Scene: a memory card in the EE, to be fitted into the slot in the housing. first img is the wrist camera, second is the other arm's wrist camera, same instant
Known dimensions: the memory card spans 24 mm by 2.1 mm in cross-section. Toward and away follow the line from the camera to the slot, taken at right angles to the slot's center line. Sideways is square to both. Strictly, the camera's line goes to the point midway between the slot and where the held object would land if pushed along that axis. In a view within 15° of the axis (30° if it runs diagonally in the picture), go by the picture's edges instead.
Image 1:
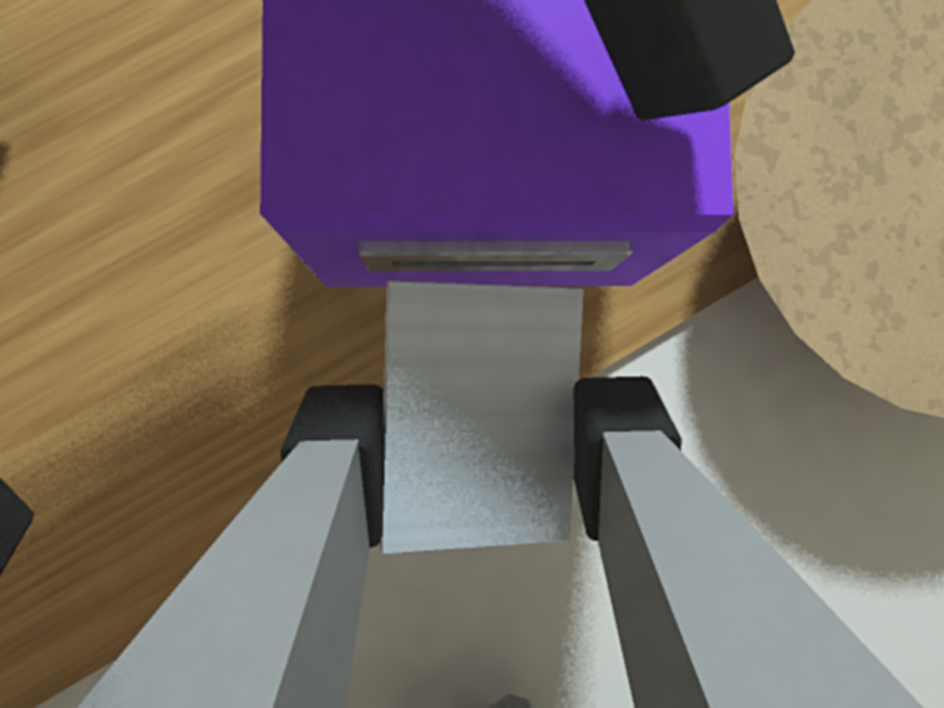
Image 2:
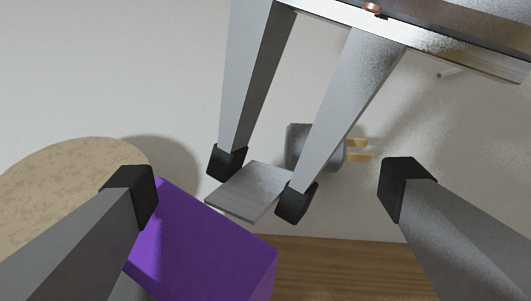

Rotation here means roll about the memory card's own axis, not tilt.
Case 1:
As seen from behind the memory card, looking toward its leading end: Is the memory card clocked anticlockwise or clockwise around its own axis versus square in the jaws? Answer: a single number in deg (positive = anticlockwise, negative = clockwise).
-17
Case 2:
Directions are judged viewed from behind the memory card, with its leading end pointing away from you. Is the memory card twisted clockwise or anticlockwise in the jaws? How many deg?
17° clockwise
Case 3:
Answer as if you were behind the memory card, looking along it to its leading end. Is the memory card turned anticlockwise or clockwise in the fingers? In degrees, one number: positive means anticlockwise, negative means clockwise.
-17
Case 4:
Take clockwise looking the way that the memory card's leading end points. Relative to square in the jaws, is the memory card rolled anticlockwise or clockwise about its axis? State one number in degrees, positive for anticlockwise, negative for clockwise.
-17
